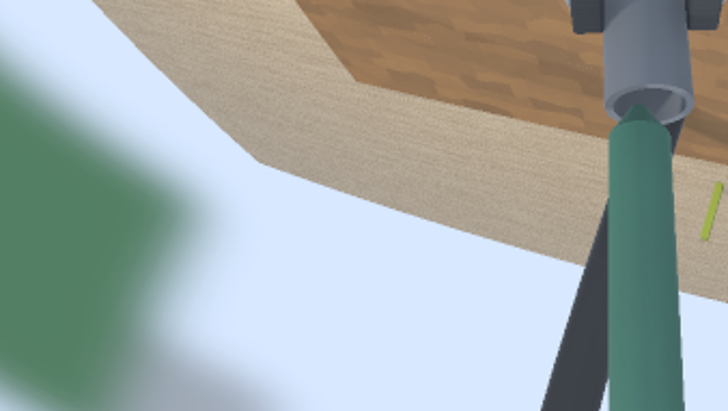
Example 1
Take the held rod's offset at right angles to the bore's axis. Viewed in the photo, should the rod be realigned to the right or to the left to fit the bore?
Right
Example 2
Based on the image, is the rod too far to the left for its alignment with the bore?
Yes
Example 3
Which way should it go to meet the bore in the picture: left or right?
Right
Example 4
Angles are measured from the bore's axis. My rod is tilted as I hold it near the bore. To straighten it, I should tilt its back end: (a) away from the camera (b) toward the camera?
a
